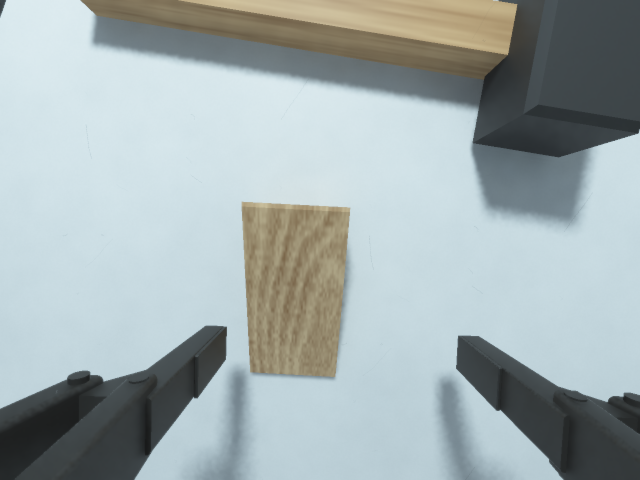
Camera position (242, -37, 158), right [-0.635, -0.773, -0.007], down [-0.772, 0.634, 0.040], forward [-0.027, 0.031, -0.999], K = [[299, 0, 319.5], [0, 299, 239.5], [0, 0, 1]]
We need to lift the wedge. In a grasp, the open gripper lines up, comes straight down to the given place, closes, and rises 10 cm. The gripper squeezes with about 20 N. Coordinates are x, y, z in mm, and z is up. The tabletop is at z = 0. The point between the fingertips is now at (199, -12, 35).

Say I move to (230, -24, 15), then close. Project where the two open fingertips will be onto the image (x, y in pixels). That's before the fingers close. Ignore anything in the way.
(217, 261) and (417, 269)

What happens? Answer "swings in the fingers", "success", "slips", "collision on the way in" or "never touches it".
success

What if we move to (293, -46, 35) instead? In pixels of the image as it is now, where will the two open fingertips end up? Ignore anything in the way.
(141, 113) and (378, 122)

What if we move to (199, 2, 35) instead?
(201, 363) and (430, 372)

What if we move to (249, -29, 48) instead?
(164, 222) and (423, 232)

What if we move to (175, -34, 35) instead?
(304, 352) and (534, 361)
